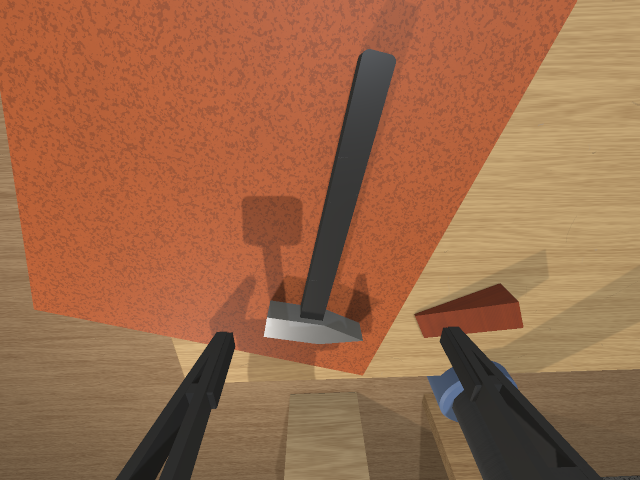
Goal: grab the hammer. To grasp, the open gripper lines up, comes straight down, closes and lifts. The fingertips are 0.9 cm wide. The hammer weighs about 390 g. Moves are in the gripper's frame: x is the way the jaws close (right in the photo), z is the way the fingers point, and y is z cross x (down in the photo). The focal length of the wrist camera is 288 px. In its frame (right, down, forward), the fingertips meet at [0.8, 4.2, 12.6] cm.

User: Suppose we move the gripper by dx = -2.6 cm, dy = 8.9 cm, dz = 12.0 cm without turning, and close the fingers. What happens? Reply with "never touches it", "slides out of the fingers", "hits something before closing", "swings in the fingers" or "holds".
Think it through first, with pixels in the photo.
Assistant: Open fingertips: [249, 312] and [345, 309]
Their height above the table: 1.4 cm
Way in: clear.
The fingers overlap it by 1.0 cm from their tips.
Width at the pads: 5.4 cm
Once gripped, the pads press on it about 10° from head-on.
Weight: about 390 g
Center of mass: [309, 311], 1.7 cm horizontally from the middle of where it's gripped
The pads can hold that.
Answer: holds

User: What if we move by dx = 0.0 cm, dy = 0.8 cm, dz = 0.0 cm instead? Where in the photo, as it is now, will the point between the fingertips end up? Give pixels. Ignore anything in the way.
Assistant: [337, 348]

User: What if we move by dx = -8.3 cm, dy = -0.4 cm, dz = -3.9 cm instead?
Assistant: [75, 432]

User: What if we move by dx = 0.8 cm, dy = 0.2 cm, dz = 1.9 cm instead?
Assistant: [351, 310]

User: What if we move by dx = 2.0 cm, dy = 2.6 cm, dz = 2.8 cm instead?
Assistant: [368, 332]
